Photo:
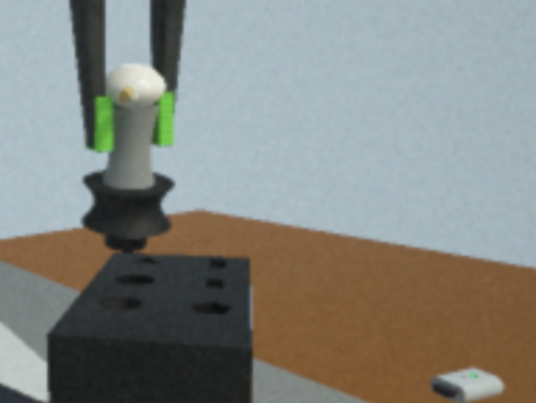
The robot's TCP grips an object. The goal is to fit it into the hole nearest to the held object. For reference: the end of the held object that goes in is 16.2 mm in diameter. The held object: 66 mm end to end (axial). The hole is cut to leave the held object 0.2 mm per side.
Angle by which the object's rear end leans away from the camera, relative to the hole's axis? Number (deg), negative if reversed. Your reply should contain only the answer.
-10
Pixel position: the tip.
(125, 244)
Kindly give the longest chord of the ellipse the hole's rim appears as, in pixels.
44
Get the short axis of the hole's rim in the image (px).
13
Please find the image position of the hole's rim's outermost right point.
(142, 303)
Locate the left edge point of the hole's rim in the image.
(98, 303)
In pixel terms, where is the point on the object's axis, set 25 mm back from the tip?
(128, 180)
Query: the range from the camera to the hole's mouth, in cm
26.5 cm
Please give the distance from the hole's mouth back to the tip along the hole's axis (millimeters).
22.4
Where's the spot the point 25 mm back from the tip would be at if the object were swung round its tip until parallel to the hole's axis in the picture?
(124, 177)
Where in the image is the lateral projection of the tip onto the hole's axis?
(120, 244)
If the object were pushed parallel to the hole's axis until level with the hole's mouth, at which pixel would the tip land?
(125, 302)
